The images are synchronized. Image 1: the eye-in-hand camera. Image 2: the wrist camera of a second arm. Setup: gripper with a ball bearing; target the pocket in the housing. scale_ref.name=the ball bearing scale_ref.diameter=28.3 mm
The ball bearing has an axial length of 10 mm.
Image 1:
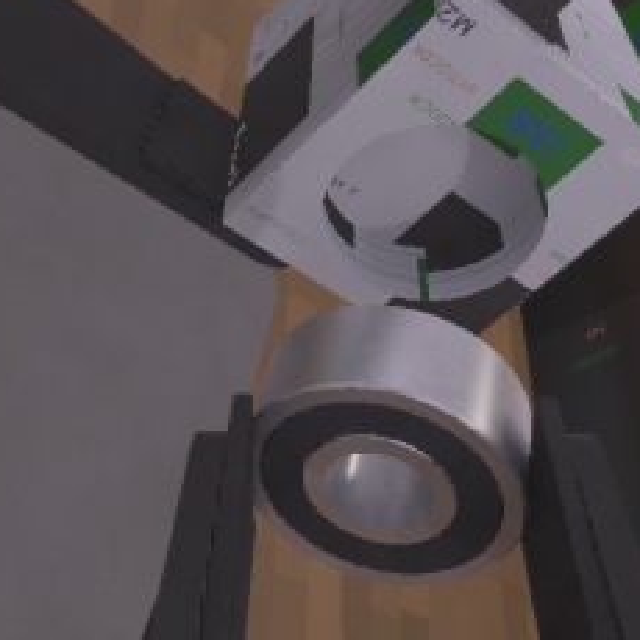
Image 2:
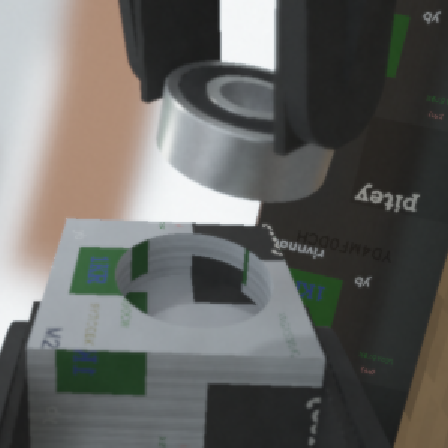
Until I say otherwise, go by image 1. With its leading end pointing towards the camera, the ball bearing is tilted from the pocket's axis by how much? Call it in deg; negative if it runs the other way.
-2
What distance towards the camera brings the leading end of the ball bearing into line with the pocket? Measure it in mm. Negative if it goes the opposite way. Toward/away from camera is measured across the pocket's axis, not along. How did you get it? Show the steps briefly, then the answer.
Image 1: leading end at [395, 407], pocket at [434, 216]
Image 2: leading end at [239, 149], pocket at [193, 273]
Let g be the gap along the axis, d the offset away from image 1's camera, and s the offset to the right in image 1
s ≈ -6.2 mm
In image 1 it looks 19.0 mm out along the axis: 0.66 g + 0.75 d + 0.03 s = 19.0
In image 2 it looks 6.6 mm across the axis (right is positive): 0.62 d - 0.78 s = 6.6
Solving: g = 25.8 mm, d = 2.8 mm
So: +2.8
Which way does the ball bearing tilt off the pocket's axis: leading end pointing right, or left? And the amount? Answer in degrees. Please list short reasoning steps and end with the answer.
Leading end at [395, 407]
10 mm back along its center line: [378, 492]
If it were straight, that would be at [400, 495]
The difference has a component of 21.3 px left
At about 10.35 px/mm, that's 21.3 / 10.35 = 2.1 mm
Its tail end leans asin(2.1 / 10) = 12° that way, so its leading end points right
So: Right, 12°
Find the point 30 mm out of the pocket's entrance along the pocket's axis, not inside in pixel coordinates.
[457, 420]
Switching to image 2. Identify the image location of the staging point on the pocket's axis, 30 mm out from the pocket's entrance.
[201, 119]
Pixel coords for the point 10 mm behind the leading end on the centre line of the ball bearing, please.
[252, 96]
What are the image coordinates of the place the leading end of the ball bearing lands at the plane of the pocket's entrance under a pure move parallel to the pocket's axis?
[229, 283]
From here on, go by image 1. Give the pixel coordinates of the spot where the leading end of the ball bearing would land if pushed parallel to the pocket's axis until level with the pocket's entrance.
[387, 237]
